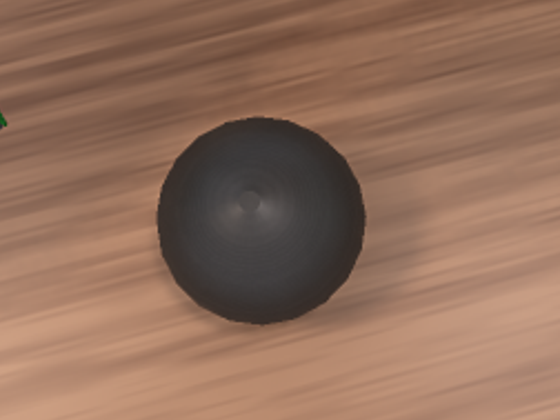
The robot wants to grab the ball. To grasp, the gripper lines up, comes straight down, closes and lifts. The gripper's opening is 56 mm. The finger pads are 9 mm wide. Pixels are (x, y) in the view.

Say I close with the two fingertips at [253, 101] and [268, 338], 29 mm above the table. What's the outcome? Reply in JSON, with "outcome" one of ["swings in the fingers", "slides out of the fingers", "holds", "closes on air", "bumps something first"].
{"outcome": "holds"}
